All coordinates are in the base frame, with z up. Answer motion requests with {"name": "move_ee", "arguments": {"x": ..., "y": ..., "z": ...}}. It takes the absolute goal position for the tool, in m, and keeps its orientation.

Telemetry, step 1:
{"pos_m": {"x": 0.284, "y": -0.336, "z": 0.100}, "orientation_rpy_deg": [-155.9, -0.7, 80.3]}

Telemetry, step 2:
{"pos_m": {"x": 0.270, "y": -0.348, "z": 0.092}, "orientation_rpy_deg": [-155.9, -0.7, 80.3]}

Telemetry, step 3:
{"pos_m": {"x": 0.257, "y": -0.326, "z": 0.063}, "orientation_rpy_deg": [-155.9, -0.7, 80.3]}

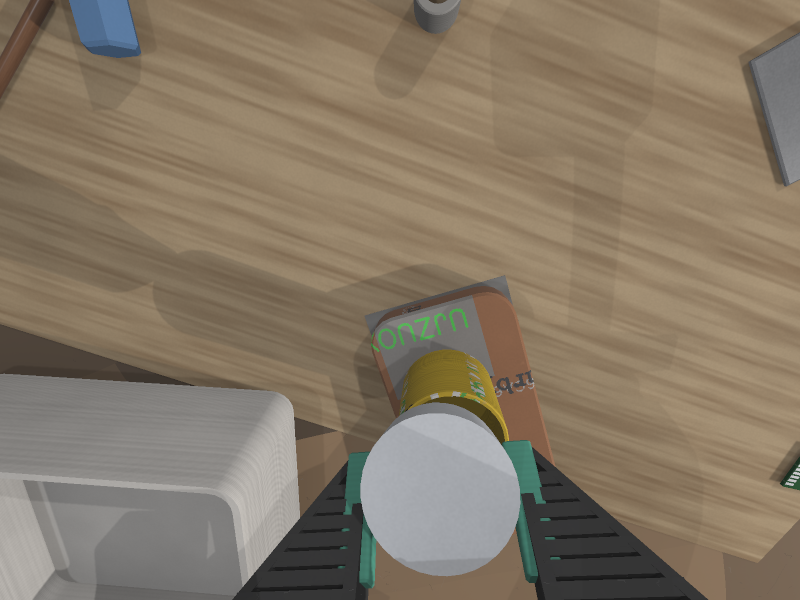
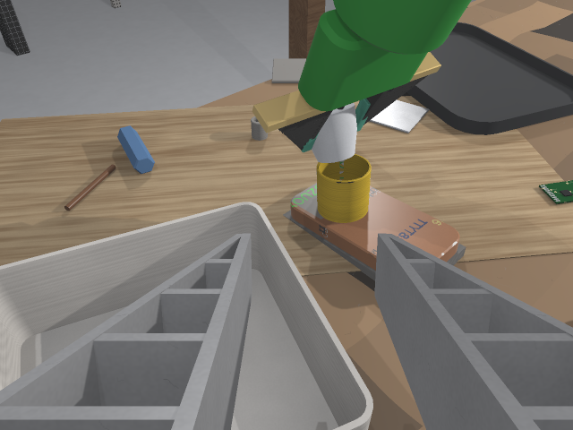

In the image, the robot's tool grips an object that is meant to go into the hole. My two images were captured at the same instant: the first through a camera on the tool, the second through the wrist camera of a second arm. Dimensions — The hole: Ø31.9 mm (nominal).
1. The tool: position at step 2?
{"x": 0.270, "y": -0.348, "z": 0.092}
